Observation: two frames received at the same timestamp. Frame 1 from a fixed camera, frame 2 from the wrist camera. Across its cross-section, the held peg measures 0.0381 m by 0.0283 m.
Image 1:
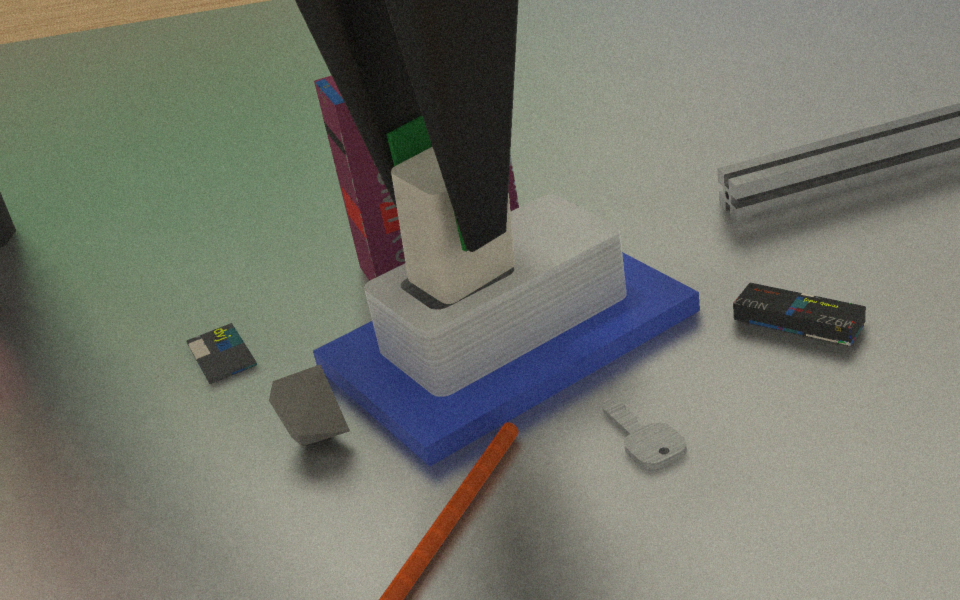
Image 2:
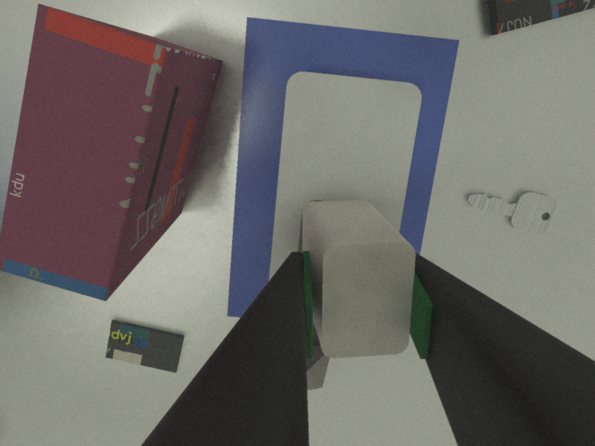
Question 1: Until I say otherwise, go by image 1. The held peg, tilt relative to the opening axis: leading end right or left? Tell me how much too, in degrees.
Left, 3°
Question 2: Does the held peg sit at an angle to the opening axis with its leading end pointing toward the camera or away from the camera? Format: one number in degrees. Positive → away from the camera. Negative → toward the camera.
5
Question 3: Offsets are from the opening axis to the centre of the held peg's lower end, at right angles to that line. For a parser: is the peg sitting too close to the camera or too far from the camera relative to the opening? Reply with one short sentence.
It is too far from the camera.
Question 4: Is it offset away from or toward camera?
Away
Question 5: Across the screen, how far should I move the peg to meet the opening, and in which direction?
2 mm to the left
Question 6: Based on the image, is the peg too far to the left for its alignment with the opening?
No
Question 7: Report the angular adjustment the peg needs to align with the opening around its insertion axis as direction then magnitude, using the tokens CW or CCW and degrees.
CW 6
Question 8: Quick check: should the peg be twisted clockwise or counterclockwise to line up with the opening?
clockwise
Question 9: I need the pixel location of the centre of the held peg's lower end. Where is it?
(461, 270)
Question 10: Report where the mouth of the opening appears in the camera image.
(457, 277)
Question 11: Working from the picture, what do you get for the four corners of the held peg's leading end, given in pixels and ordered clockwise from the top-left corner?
(403, 277), (473, 237), (519, 263), (448, 306)
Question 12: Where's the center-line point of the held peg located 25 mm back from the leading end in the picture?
(455, 220)
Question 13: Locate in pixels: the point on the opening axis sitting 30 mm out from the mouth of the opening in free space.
(444, 213)
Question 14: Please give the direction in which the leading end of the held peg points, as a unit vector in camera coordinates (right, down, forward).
[0.09, 0.78, 0.61]
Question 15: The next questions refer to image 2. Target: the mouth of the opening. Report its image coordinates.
(335, 250)
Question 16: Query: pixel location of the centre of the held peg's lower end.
(336, 246)
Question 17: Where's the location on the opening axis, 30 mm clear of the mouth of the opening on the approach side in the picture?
(342, 279)
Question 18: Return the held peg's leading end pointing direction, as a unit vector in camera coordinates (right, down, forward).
[-0.11, -0.29, 0.95]
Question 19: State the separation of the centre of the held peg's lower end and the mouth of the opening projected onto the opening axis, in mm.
2 mm
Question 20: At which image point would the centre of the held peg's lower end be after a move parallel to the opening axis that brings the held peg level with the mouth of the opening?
(336, 244)
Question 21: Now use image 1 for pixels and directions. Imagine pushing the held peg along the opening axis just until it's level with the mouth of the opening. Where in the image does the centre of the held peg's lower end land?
(462, 274)
